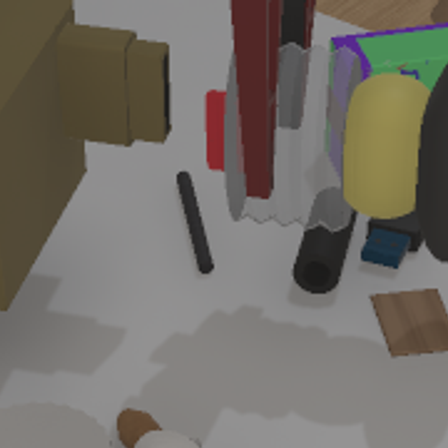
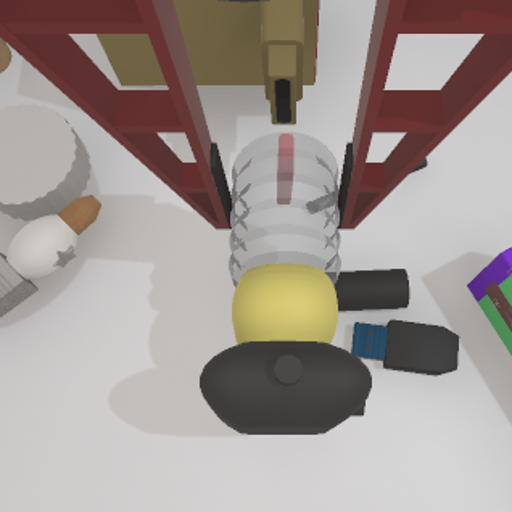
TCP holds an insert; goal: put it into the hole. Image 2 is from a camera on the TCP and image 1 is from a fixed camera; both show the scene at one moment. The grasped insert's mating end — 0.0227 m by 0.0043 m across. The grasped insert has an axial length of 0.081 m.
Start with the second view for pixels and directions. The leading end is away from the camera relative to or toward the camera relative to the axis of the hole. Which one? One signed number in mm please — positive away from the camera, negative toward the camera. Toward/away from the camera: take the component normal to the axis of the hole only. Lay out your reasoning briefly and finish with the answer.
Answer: The second view: leading end at (285, 153), hole at (283, 102)
The first view: leading end at (207, 130), hole at (166, 94)
Let g be the gap along the axis, d the offset away from the second view's camera, and s the offset to the right in the second view
s ≈ 0.6 mm
In the second view it looks 14.8 mm out along the axis: 0.85 g + 0.53 d = 14.8
In the first view it looks 7.9 mm across the axis (down is positive): 0.87 d - 0.49 s = 7.9
Solving: g = 11.5 mm, d = 9.4 mm
=> 9.4
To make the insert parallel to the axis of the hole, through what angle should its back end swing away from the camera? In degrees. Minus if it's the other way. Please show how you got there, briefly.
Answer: If it were straight, the insert would be seen about 62° from end-on
It's seen about 60° from end-on
Its back end leans 62 - 60 = 2° toward the camera, so its leading end points away from the camera
=> 2
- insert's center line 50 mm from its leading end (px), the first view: (386, 147)
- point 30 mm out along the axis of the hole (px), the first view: (273, 108)
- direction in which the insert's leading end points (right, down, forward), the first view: [-0.96, -0.16, 0.22]
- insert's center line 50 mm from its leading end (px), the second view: (284, 314)
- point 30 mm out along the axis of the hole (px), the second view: (282, 197)
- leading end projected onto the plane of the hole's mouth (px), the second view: (285, 119)
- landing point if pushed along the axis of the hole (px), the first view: (167, 124)
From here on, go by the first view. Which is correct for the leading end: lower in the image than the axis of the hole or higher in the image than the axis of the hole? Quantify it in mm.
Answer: lower, 7.8 mm
